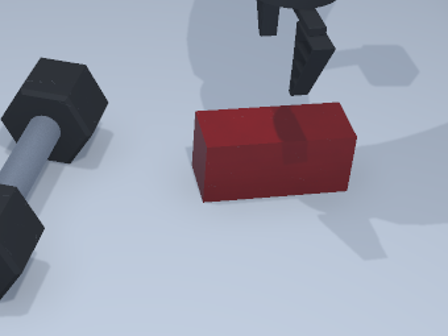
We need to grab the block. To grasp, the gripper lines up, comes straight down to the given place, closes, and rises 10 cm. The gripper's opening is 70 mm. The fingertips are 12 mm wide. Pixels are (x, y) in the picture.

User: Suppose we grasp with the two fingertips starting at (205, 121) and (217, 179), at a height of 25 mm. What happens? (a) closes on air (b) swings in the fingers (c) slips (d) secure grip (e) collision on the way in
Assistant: d
